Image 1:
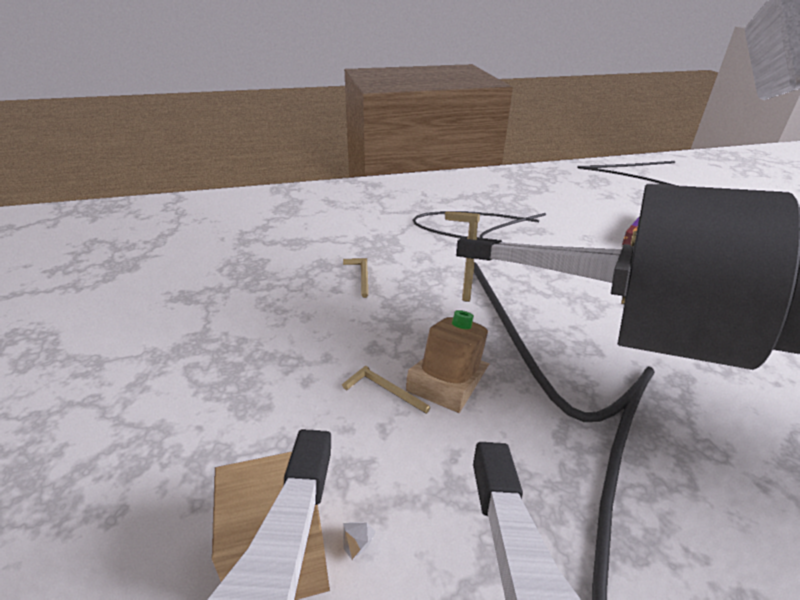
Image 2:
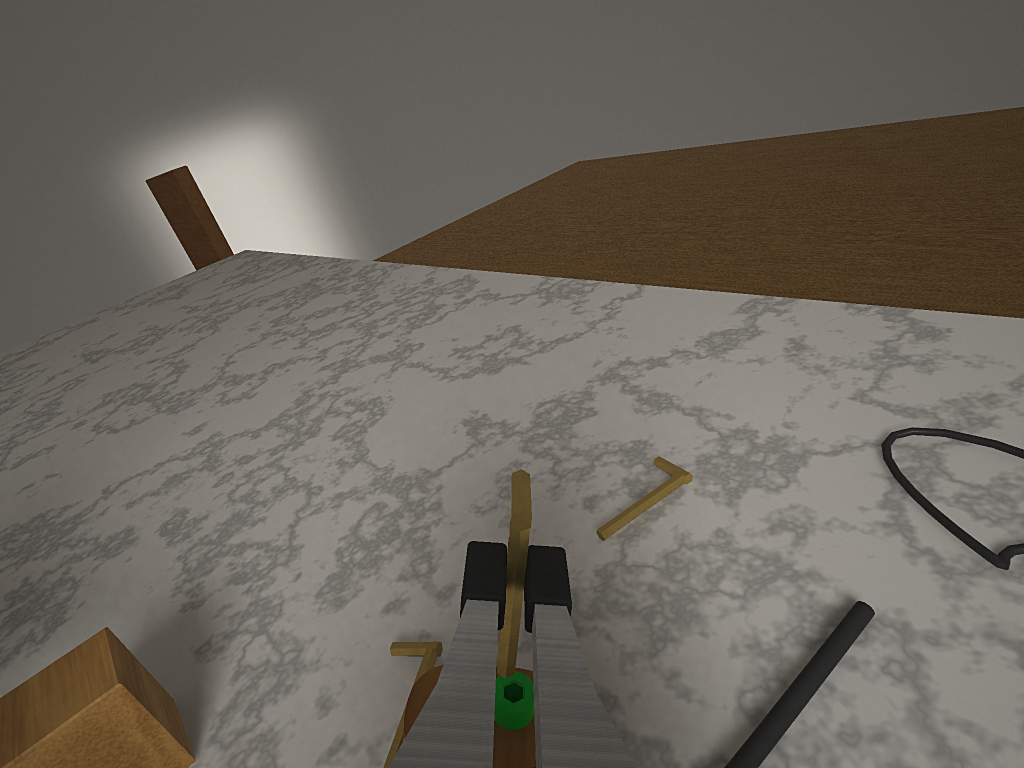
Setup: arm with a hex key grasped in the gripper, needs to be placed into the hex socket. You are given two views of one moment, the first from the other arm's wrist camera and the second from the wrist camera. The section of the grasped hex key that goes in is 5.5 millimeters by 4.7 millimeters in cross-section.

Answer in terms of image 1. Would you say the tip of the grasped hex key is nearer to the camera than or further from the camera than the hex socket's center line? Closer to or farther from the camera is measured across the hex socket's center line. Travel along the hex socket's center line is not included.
nearer
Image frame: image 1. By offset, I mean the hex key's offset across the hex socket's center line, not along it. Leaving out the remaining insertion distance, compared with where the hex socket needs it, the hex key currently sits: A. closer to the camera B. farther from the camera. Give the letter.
A
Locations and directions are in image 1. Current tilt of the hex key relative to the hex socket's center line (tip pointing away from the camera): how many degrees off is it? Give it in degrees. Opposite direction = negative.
-4.0
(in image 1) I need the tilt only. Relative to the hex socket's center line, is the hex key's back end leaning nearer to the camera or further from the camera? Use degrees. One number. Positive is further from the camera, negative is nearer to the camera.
4.0
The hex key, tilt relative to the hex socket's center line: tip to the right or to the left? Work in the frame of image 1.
right
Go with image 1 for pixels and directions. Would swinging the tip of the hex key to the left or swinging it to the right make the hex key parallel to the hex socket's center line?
left
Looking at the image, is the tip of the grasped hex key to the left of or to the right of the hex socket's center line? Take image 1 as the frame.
left
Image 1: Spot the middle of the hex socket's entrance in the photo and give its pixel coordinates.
[464, 313]
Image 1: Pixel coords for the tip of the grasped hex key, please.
[466, 301]
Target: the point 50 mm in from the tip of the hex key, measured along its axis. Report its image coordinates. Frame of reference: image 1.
[474, 215]
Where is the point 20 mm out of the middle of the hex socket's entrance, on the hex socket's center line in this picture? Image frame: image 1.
[471, 282]
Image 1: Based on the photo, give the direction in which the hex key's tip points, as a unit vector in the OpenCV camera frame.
[-0.06, 0.97, 0.24]
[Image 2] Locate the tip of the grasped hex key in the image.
[505, 670]
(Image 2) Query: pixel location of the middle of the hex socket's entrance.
[513, 691]
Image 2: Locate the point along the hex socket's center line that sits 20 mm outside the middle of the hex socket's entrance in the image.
[517, 643]
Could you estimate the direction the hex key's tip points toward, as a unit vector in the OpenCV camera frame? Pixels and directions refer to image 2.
[-0.08, 0.93, 0.36]
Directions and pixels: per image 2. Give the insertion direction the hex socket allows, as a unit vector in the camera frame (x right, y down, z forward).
[-0.04, 0.87, 0.49]
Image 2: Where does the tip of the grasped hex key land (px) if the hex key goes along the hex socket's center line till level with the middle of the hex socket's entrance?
[504, 691]
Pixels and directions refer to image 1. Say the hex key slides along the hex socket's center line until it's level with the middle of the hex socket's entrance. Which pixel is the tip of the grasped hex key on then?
[462, 314]
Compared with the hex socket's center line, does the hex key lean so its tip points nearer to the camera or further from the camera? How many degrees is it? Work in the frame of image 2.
nearer, 8.3°
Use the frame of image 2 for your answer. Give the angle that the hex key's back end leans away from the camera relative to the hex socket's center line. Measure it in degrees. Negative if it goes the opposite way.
8.3
